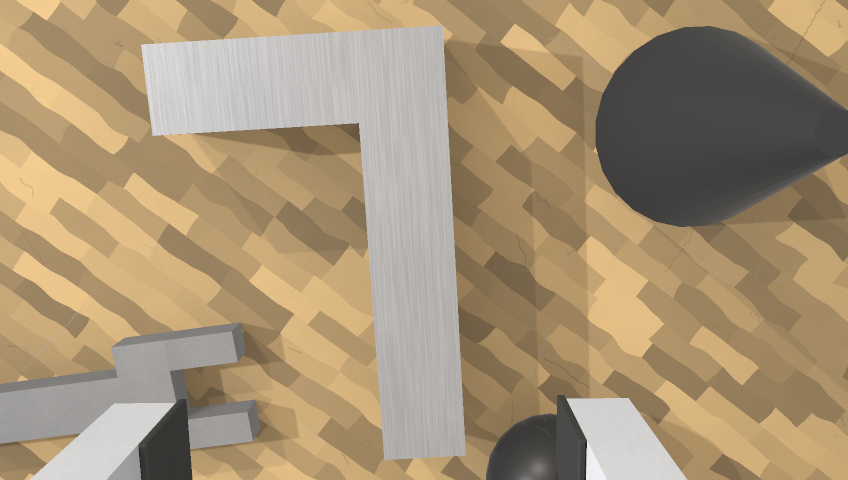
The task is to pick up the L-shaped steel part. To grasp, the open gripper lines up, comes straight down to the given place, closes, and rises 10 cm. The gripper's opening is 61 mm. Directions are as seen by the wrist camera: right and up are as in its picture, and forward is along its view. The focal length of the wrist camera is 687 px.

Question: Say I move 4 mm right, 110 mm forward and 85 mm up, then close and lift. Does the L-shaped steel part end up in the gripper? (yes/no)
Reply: no

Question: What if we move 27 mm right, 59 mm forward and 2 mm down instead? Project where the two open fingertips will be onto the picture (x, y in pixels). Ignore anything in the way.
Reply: (376, 385) and (617, 383)

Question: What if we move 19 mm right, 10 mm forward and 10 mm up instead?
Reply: (314, 373) and (649, 370)
